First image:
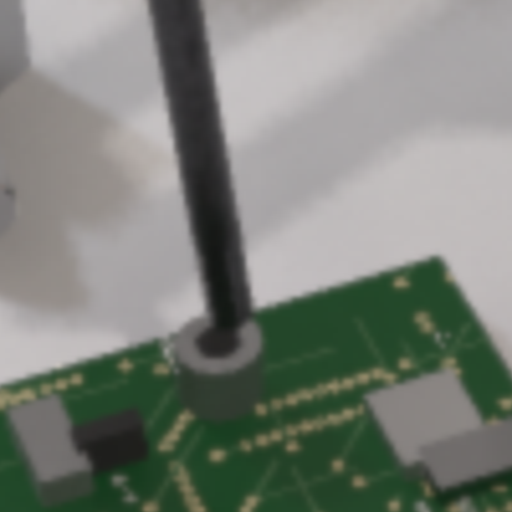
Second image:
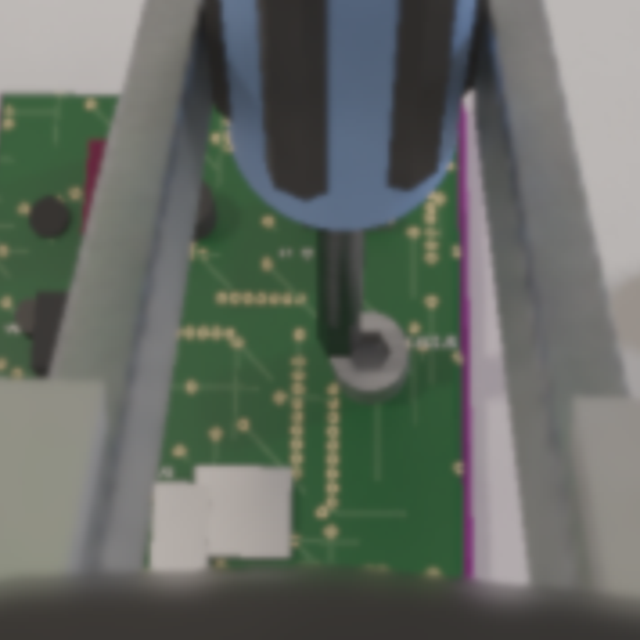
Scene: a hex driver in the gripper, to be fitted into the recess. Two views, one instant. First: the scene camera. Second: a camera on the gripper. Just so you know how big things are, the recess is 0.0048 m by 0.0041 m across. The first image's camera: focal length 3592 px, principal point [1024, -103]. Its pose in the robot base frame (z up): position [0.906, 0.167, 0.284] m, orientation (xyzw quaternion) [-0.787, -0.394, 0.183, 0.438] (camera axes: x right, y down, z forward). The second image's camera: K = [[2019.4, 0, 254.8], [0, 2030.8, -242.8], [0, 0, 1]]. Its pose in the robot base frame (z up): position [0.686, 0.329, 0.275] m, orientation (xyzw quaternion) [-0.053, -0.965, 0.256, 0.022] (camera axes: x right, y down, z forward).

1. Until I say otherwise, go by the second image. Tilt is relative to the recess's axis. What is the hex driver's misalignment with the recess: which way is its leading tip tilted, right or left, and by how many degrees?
Left, 2 degrees
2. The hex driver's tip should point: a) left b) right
b
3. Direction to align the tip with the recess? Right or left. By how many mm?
Right, 3.0 mm
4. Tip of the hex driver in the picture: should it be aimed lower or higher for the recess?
higher
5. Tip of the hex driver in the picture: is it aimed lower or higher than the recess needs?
lower
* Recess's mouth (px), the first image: [218, 342]
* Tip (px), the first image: [231, 316]
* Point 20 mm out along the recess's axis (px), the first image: [209, 183]
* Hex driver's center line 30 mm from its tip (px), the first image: [187, 70]
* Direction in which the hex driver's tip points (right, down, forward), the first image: [-0.01, 0.79, 0.62]
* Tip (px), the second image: [339, 340]
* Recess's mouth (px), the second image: [369, 351]
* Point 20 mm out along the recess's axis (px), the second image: [365, 300]
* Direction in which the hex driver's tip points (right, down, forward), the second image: [0.03, 0.57, 0.82]
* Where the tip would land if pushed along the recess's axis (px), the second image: [340, 354]
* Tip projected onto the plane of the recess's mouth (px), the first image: [233, 361]
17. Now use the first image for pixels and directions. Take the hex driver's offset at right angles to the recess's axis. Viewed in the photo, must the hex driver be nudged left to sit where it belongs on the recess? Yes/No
Yes
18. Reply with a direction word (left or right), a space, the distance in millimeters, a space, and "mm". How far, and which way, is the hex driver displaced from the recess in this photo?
right 1.3 mm
